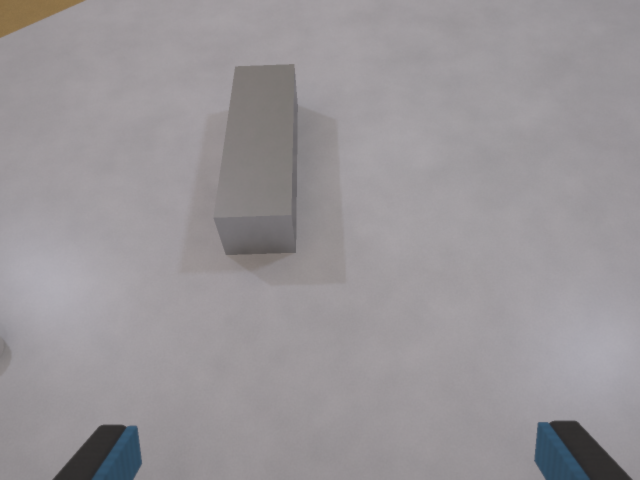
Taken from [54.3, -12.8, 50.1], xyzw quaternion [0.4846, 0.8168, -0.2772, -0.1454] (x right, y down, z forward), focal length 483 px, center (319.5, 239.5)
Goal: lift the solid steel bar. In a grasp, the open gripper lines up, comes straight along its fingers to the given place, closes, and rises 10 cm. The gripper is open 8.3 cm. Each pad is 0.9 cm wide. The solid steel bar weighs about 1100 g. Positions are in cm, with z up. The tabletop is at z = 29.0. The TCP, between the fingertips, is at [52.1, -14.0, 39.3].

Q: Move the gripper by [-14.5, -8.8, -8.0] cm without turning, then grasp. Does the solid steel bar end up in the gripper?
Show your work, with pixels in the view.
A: Open fingertips: [244, 158] and [394, 155]
Their height above the table: 2.3 cm
Way in: a finger hits the solid steel bar at [231, 169].
Answer: No.
